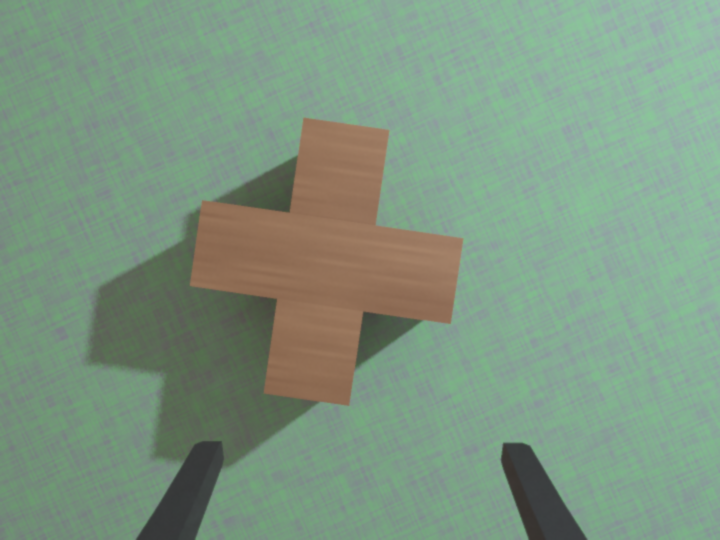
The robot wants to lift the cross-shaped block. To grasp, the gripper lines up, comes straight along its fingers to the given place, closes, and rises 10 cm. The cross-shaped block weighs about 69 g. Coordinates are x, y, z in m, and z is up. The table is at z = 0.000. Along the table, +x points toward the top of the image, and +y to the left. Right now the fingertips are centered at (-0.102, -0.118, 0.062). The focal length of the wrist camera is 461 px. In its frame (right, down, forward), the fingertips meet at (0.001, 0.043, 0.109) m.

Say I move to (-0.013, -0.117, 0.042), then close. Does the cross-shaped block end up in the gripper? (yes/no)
no

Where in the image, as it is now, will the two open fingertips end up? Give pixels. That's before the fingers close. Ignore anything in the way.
(240, 101) and (478, 102)
